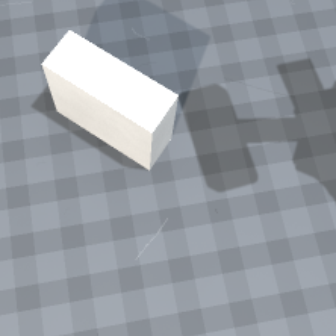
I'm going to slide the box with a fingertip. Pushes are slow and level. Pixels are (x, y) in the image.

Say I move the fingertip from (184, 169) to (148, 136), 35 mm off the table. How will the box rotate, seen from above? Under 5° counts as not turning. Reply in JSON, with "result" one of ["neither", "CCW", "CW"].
{"result": "neither"}
